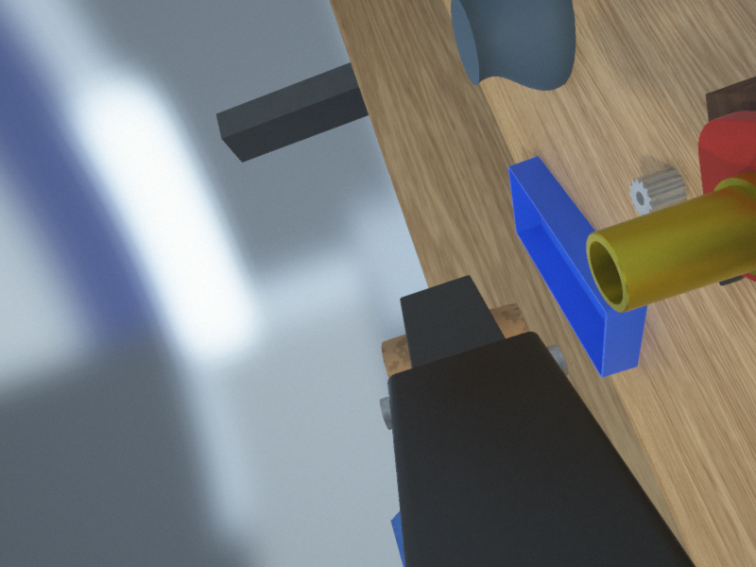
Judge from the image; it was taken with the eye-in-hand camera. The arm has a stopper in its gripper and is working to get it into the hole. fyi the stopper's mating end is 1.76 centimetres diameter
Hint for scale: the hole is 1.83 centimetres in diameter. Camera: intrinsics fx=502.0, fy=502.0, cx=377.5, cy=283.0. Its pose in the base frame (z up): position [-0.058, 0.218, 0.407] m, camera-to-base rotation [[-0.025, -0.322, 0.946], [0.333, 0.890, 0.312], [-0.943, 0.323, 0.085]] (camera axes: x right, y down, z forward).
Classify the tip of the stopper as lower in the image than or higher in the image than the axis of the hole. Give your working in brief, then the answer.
Leading end at [526, 327], hole at [605, 272]
Gap along the axis ≈ 26.3 mm
Pushed straight in, it lands at [627, 294]
Its miss has a component of 26.9 px down in the image
Scale that way ≈ 3.87 px/mm
Offset = 26.9 / 3.87 = 7.0 mm
So: Lower
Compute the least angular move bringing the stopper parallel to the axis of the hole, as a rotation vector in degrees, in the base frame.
[4, -4, 0]
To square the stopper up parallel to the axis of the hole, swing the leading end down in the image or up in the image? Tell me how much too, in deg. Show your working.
Leading end at [526, 327]
10 mm back along its center line: [488, 340]
If it were straight, that would be at [488, 339]
The difference has a component of 1.4 px down in the image
At about 3.92 px/mm, that's 1.4 / 3.92 = 0.4 mm
Its back end leans asin(0.4 / 10) = 2° that way, so its leading end points up in the image
So: Down, 2°
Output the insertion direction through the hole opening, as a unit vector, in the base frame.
[0.00, 0.00, -1.00]
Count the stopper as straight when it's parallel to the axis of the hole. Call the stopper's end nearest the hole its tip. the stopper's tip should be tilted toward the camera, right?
no
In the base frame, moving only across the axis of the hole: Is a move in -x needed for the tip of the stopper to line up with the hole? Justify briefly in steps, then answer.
Move down in the image ≈ -7.0 mm, along [-0.45, 0.89, 0.00]
Move away from the camera ≈ 8.9 mm, along [0.89, 0.45, 0.00]
x: -7.0 × -0.45 + 8.9 × 0.89 = 11.1 mm
So: No
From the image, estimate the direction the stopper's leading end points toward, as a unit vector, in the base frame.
[-0.06, -0.07, -1.00]
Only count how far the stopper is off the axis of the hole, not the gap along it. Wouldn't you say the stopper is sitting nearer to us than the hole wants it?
Yes
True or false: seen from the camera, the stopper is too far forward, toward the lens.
True
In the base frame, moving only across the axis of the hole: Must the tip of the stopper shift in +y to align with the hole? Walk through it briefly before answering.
Move down in the image ≈ -7.0 mm, along [-0.45, 0.89, 0.00]
Move away from the camera ≈ 8.9 mm, along [0.89, 0.45, 0.00]
y: -7.0 × 0.89 + 8.9 × 0.45 = -2.2 mm
So: No
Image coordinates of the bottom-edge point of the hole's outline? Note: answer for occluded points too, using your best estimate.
[618, 304]
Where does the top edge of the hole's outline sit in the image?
[592, 241]
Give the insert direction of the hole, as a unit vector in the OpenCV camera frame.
[0.94, -0.32, -0.08]
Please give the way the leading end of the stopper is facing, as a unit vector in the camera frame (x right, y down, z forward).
[0.92, -0.36, -0.17]
